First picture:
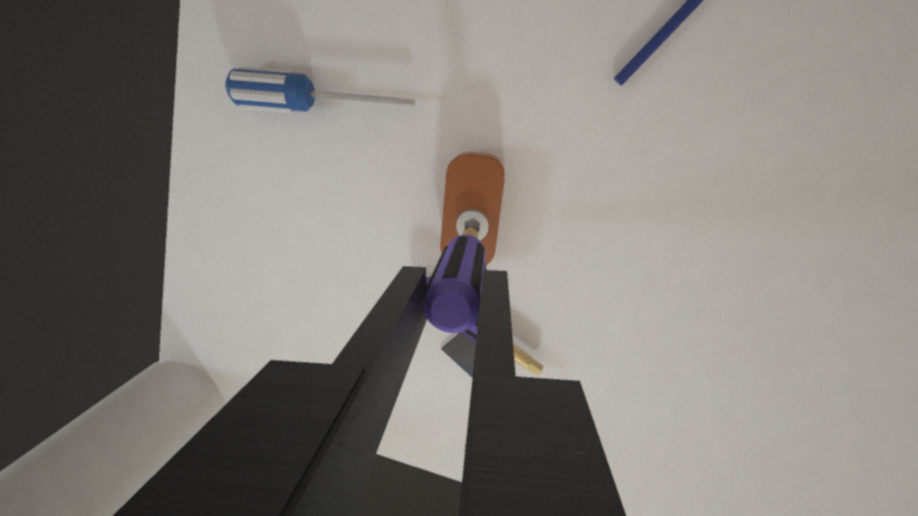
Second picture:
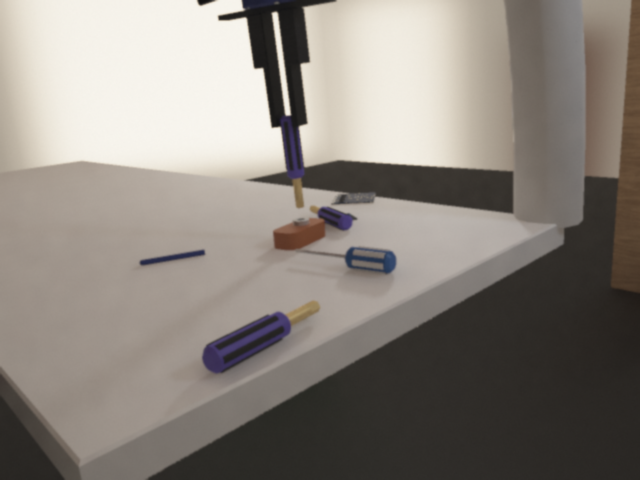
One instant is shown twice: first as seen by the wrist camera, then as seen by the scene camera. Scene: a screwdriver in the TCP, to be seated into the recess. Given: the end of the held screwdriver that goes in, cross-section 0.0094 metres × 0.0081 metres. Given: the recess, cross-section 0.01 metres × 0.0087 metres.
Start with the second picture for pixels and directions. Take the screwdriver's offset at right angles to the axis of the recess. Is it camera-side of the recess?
No.

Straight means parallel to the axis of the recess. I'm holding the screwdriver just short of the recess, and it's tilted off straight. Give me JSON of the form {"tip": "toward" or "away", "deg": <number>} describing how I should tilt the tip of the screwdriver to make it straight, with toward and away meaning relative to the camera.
{"tip": "toward", "deg": 2}

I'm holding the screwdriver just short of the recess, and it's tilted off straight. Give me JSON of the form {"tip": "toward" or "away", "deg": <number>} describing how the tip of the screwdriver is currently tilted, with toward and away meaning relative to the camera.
{"tip": "away", "deg": 2}

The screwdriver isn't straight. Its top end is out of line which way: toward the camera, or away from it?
toward

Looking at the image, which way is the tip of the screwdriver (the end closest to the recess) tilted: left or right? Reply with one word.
right
